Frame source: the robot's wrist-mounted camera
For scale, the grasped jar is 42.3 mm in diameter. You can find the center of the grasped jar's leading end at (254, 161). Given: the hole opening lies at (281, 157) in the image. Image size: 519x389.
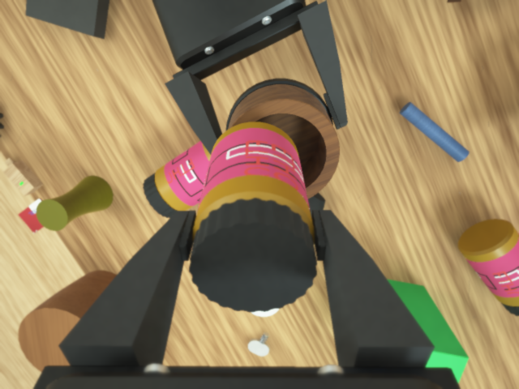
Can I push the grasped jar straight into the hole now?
Not yet. Tilt the grasped jar's back end 3° to the near side, pivoting on its leading end. Move the grasped jar 13 mm right and 1 mm to the near side. Then guide it straight in.
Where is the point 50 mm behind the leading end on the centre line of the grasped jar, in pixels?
(253, 227)
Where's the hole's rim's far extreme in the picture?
(280, 195)
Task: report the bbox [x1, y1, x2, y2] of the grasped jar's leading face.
[215, 124, 294, 193]
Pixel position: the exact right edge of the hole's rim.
(326, 156)
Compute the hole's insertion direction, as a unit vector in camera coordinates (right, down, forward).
[0.01, -0.52, 0.85]
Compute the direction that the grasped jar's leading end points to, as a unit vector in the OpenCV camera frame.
[-0.01, -0.57, 0.82]
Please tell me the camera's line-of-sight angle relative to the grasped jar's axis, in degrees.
29°
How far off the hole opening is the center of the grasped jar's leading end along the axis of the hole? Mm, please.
2 mm
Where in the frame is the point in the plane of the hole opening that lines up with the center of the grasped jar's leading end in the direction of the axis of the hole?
(254, 159)
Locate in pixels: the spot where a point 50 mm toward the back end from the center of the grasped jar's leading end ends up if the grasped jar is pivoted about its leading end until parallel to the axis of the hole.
(251, 222)
